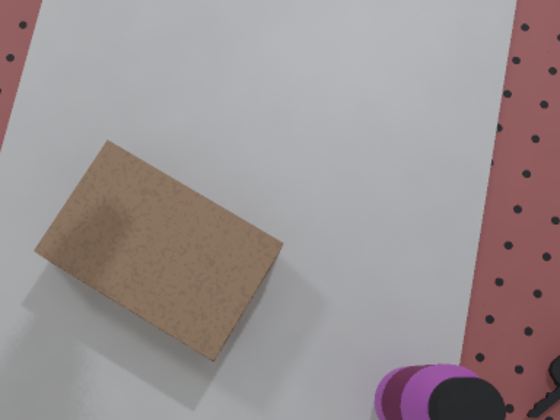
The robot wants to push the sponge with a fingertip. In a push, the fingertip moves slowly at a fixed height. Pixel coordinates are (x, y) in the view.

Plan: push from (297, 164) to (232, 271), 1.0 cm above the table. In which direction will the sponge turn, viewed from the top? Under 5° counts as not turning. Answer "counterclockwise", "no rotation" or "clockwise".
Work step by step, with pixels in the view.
In the view, it goes mostly down.
The center of mass is at (161, 253).
The push's line passes right of the center of mass.
Pushing down, right of the center of mass, turns it clockwise.
Answer: clockwise
